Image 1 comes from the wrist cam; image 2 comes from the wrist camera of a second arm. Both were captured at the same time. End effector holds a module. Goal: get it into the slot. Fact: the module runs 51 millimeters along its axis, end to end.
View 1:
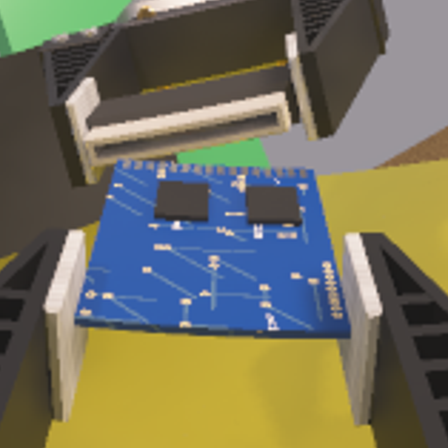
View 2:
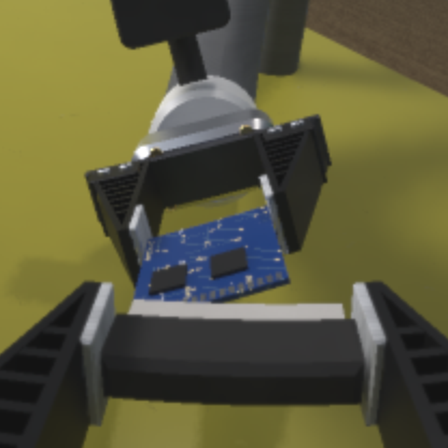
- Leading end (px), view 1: (215, 169)
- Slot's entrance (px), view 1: (184, 137)
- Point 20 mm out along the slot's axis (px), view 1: (167, 175)
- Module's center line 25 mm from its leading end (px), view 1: (214, 235)
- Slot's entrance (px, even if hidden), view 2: (237, 316)
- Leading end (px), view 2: (208, 303)
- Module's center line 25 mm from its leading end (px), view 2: (208, 260)
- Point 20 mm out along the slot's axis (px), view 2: (241, 269)
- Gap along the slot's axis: 10.8 mm
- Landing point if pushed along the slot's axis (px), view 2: (204, 330)
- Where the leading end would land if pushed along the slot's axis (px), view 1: (221, 148)

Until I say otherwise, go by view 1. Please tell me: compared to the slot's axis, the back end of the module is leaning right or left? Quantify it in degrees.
Right, 6°

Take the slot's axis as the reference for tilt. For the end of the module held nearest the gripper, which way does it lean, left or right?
right

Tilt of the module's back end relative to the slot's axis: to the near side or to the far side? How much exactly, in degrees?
Far side, 1°

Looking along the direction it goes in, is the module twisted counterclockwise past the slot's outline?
No.

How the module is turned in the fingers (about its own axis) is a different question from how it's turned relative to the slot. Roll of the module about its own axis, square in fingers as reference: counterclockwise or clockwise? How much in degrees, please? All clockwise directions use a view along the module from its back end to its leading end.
Clockwise, 3°
